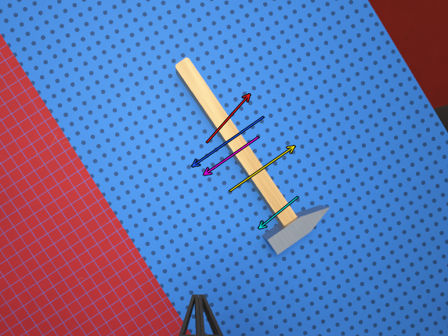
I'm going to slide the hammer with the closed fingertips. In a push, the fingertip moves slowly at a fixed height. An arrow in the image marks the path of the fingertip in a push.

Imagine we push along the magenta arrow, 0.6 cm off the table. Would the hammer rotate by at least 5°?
Yes.
